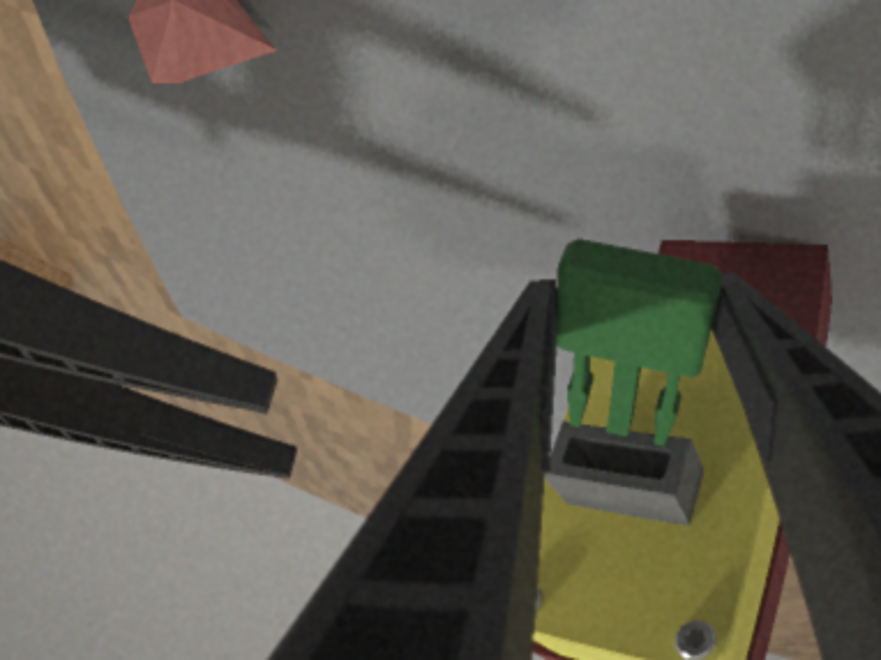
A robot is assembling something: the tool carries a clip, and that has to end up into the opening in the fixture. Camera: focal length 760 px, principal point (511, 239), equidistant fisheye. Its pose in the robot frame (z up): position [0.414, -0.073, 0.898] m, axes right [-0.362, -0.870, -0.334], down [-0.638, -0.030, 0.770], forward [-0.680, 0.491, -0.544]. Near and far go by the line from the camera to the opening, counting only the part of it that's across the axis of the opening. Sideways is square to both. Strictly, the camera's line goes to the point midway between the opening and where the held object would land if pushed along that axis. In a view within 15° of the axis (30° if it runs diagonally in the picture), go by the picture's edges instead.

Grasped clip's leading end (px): (620, 424)
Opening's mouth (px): (615, 457)
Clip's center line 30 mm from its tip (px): (637, 294)
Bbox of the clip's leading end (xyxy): [569, 402, 670, 446]
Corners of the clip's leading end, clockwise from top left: (577, 402), (670, 423), (664, 446), (569, 424)
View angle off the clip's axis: 37°
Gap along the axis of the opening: 2.9 mm
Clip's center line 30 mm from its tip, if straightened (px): (564, 324)
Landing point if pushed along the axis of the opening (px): (624, 432)

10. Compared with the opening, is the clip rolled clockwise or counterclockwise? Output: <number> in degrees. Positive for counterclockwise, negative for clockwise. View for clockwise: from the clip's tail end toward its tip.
+4

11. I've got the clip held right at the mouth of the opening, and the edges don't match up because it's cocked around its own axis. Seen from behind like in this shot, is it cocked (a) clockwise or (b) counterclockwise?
b

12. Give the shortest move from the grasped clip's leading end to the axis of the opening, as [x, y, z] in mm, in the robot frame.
[0.0, 0.1, 4.8]

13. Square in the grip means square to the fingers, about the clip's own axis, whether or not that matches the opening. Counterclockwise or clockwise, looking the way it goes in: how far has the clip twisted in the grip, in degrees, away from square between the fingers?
clockwise, 16 degrees

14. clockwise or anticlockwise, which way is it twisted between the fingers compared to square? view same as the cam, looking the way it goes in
clockwise

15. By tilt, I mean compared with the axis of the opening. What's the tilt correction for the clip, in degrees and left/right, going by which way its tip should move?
21° right

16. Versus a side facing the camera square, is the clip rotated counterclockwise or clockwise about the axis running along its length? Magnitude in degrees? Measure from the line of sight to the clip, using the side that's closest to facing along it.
Clockwise, 7°

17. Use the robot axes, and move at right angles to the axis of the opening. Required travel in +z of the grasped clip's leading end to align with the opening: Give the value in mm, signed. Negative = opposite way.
+4.8

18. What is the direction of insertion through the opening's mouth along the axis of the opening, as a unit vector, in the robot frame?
[-1.00, 0.00, 0.00]

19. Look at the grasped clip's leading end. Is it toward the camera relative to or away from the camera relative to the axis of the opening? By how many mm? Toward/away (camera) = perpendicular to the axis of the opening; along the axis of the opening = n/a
Away, 3.4 mm
